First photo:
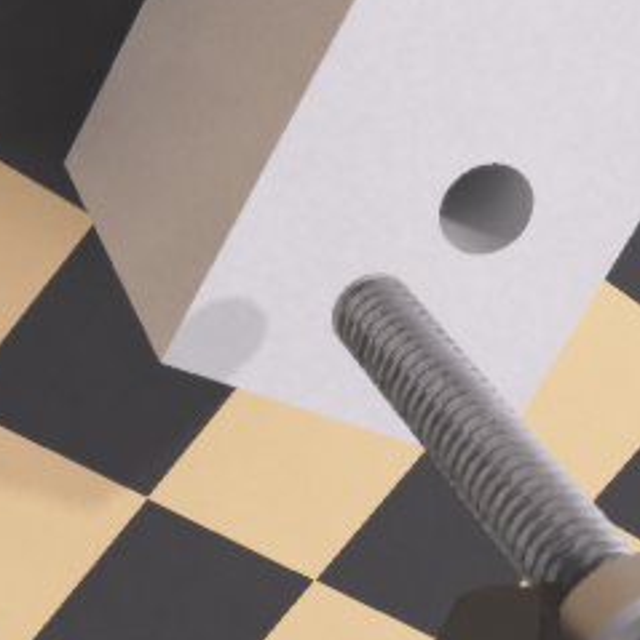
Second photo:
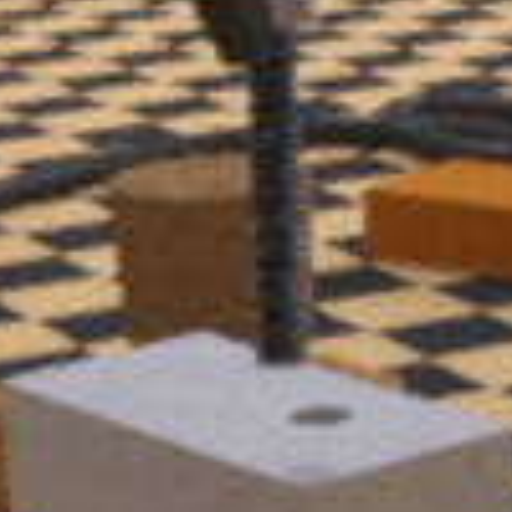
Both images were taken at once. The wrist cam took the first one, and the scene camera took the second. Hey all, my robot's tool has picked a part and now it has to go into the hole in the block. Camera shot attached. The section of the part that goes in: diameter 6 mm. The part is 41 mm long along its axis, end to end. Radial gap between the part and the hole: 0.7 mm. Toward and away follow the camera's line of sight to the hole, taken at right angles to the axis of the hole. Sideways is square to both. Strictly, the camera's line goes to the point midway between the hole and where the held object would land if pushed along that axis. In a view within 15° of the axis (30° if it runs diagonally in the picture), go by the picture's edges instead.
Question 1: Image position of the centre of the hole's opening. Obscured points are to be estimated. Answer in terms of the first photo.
[486, 209]
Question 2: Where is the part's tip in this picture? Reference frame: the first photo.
[370, 309]
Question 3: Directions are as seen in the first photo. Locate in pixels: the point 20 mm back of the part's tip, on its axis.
[495, 462]
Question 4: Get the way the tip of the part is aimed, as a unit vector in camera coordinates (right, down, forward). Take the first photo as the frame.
[-0.47, -0.54, 0.70]
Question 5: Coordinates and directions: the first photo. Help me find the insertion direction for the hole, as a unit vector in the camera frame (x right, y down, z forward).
[-0.41, -0.55, 0.72]
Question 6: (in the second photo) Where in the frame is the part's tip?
[281, 363]
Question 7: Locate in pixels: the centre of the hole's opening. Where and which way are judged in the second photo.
[319, 416]
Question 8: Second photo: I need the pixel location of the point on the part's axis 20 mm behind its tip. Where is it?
[275, 180]
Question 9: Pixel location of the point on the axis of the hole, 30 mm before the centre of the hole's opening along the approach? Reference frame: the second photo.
[304, 154]
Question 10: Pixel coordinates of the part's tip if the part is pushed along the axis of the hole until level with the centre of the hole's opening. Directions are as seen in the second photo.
[286, 447]
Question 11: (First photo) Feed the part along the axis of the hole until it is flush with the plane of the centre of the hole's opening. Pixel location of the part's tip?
[328, 246]
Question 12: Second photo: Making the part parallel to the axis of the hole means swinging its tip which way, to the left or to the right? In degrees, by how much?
right, 2 degrees
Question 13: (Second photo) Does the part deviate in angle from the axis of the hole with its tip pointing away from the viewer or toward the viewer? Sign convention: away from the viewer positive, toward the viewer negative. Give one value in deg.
-3
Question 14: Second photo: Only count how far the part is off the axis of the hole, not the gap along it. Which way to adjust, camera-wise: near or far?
Far.
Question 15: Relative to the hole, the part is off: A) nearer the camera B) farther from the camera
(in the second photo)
A
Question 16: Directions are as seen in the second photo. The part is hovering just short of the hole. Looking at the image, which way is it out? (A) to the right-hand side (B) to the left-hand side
B
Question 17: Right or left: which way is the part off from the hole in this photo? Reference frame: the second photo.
It's off to the left.
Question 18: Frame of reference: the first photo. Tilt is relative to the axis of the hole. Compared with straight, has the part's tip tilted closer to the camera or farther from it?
Closer to the camera.
